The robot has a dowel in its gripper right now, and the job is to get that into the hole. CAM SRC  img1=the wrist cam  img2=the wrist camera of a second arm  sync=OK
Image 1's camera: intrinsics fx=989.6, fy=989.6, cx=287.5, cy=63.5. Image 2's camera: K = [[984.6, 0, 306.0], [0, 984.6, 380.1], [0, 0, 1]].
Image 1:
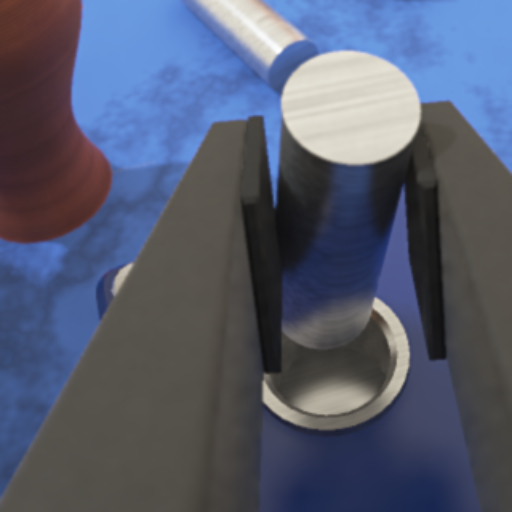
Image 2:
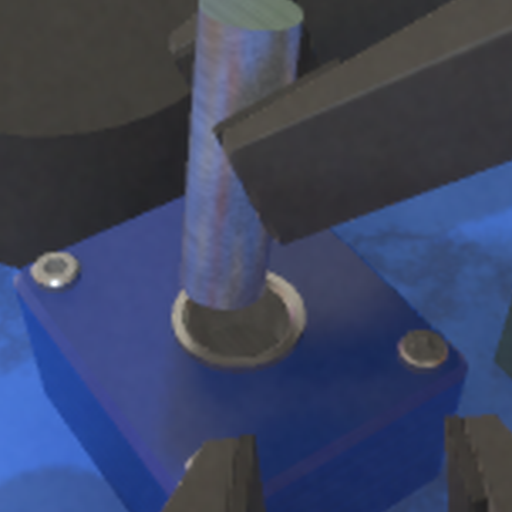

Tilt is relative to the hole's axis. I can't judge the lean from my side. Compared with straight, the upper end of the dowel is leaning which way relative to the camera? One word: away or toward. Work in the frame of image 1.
toward
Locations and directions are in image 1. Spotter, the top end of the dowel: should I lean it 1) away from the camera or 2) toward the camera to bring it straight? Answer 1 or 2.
1
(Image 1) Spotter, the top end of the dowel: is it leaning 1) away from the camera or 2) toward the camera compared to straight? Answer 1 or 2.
2
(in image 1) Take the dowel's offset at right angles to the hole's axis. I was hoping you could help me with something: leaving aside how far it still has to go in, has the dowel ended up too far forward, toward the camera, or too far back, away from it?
back
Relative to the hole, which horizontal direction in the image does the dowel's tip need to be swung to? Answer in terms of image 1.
Right
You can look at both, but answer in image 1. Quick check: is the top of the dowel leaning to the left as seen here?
No.
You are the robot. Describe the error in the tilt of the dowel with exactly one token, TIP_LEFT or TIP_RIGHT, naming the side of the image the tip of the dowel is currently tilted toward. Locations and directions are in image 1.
TIP_LEFT
